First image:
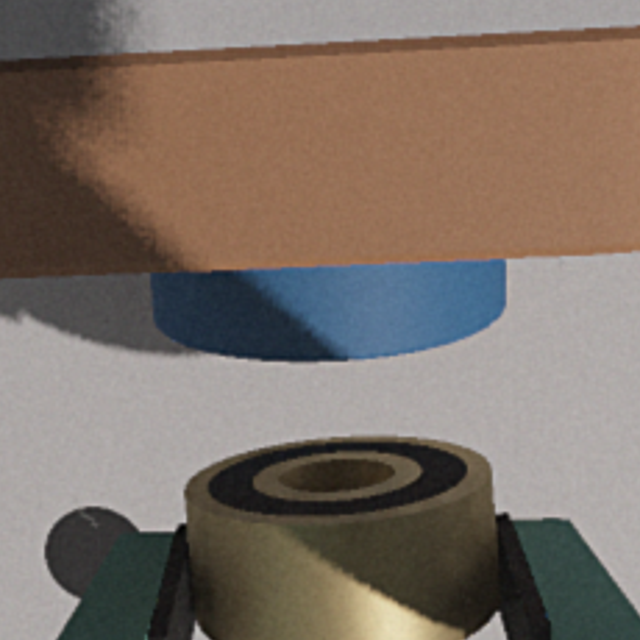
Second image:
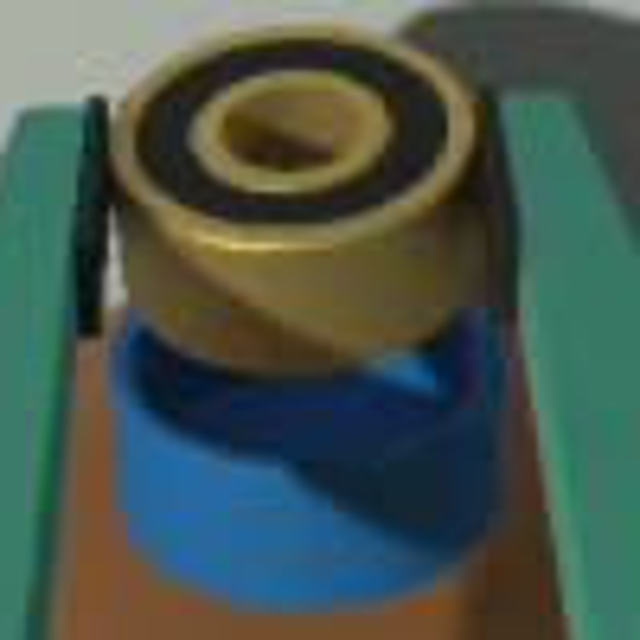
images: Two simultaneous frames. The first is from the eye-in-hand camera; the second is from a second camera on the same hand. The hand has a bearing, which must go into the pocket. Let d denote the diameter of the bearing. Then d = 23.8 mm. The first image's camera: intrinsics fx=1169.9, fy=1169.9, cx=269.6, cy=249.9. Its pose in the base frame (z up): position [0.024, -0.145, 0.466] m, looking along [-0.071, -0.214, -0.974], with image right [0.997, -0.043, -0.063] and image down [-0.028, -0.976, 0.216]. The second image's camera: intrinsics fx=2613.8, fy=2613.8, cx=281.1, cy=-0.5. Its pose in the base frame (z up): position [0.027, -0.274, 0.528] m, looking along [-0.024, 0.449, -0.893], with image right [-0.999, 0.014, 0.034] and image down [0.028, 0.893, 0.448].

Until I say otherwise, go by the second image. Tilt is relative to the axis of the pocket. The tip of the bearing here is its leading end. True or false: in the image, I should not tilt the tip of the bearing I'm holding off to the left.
False
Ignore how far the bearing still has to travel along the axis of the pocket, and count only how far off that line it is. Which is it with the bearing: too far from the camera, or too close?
Too close to the camera, 5.9 mm.
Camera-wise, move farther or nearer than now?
Farther
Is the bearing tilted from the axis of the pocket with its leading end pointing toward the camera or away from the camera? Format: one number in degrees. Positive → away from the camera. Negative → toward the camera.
7
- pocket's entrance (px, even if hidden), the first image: (328, 309)
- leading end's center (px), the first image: (336, 474)
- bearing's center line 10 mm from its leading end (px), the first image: (347, 599)
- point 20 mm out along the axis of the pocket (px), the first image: (339, 539)
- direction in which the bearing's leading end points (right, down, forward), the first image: [-0.09, -0.99, -0.08]
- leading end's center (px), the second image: (300, 253)
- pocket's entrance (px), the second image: (303, 349)
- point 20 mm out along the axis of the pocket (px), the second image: (296, 99)
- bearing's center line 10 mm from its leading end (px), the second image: (291, 132)
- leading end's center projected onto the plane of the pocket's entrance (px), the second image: (304, 398)
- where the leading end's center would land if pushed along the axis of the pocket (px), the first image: (329, 330)
